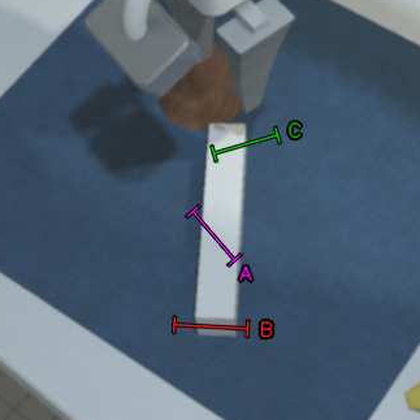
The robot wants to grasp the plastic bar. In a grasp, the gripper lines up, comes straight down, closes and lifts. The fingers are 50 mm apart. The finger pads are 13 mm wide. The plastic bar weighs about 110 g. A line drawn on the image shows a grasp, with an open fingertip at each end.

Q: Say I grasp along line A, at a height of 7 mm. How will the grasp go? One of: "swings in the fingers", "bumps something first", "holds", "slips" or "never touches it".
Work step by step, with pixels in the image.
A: Open fingertips: [192, 211] and [234, 259]
Way in: a finger hits the plastic bar at [230, 254].
Answer: bumps something first
